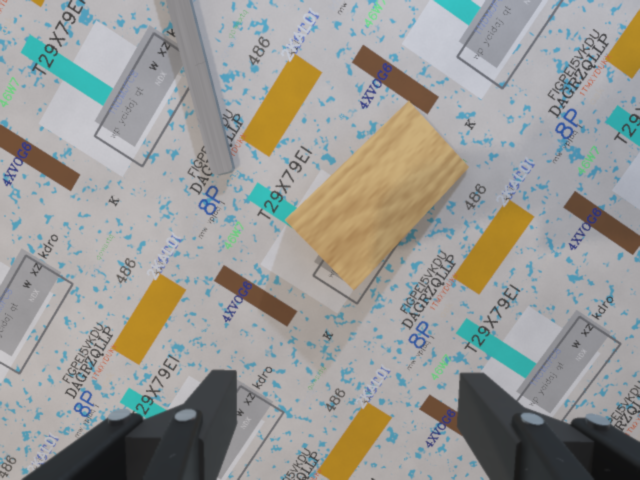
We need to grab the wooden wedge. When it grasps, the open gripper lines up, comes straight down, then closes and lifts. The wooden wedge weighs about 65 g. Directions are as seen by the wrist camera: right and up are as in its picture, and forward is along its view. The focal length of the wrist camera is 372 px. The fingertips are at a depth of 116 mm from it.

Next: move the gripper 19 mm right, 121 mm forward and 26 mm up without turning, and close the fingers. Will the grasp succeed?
No
